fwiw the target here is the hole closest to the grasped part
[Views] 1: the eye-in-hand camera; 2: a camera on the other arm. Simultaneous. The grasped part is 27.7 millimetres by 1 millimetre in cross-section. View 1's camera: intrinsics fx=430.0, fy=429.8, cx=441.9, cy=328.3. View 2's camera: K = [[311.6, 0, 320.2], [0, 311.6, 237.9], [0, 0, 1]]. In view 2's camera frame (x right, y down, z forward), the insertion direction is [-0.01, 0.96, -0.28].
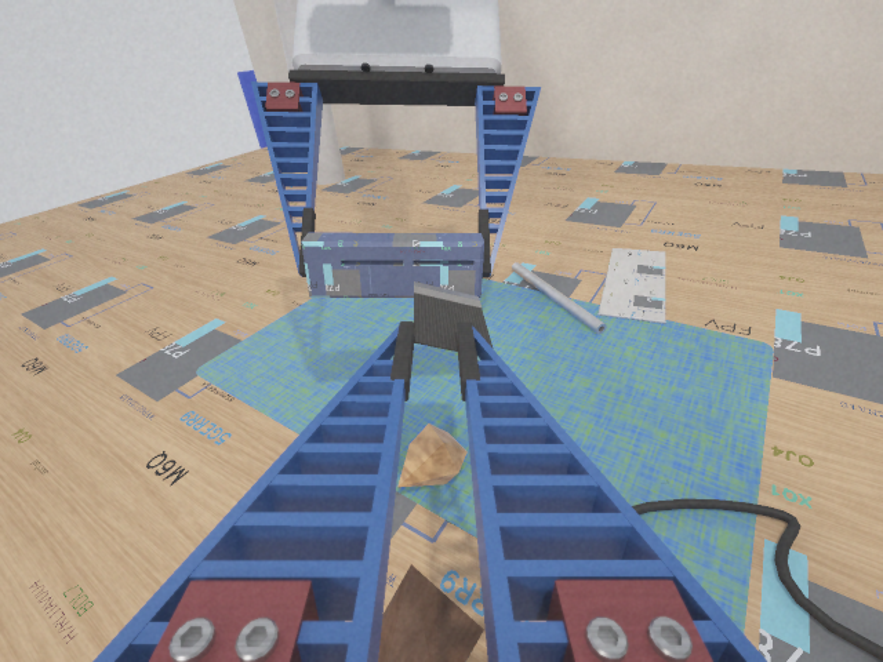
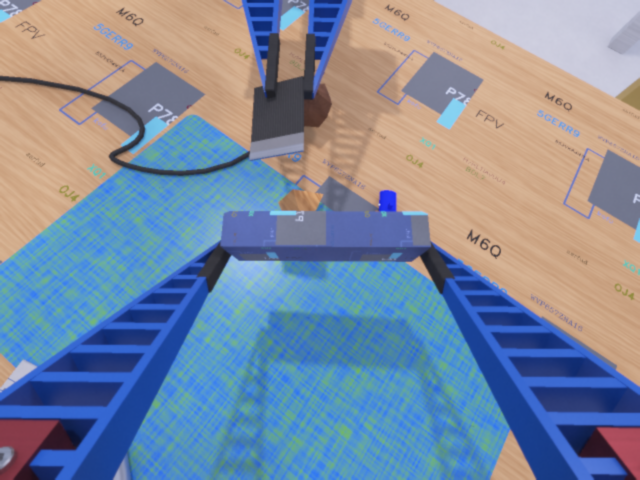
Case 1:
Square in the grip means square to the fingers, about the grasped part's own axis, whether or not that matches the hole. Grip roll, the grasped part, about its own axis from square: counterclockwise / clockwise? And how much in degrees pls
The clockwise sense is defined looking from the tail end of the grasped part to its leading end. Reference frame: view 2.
clockwise, 15°
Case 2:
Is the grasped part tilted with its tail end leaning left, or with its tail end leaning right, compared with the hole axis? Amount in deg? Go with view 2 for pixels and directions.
left, 1°
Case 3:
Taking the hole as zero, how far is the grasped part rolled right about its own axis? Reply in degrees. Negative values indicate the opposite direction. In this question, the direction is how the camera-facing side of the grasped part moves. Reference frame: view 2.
-15
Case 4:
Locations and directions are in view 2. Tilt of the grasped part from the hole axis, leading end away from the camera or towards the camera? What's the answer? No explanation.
towards
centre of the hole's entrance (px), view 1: (443, 263)
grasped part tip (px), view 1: (446, 290)
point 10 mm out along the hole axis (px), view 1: (444, 270)
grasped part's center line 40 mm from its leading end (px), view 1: (454, 343)
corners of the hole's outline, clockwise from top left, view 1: (413, 260), (474, 260), (474, 265), (413, 265)
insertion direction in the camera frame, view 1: [-0.03, -0.49, 0.87]
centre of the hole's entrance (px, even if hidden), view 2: (272, 217)
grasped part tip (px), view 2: (276, 155)
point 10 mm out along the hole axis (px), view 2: (273, 196)
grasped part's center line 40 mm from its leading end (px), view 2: (278, 89)
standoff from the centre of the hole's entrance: 31.2 mm
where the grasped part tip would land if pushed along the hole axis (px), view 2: (272, 217)
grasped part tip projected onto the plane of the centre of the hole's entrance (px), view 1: (443, 263)
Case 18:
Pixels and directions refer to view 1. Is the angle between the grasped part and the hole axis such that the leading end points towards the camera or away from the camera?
towards
